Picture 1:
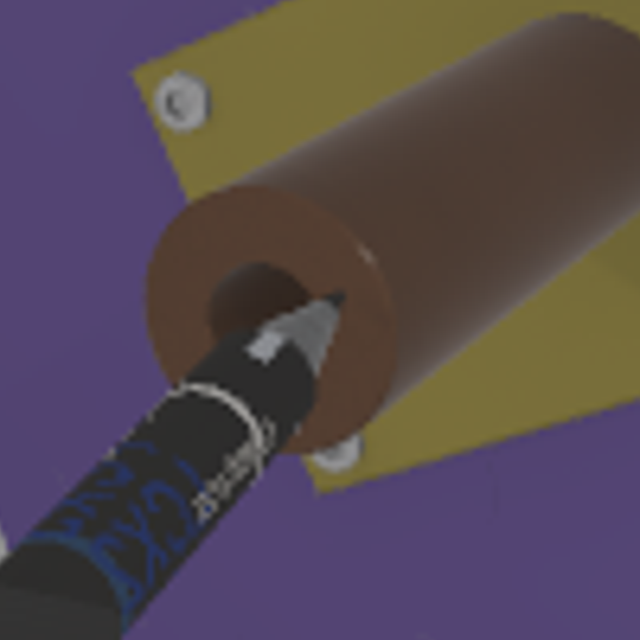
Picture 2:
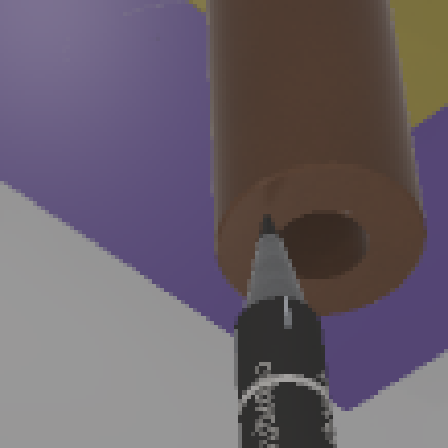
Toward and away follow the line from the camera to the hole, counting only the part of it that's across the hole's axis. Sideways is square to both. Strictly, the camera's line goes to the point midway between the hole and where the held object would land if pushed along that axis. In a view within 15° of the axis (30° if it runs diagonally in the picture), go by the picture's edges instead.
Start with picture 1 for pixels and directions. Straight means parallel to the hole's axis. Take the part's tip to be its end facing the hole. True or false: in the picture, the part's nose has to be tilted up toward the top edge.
False
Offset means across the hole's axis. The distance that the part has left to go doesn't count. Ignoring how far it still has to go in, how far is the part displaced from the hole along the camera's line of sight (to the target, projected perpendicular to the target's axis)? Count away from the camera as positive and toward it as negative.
-8 mm
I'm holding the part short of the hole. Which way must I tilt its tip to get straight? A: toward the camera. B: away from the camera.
A
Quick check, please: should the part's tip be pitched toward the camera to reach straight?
Yes
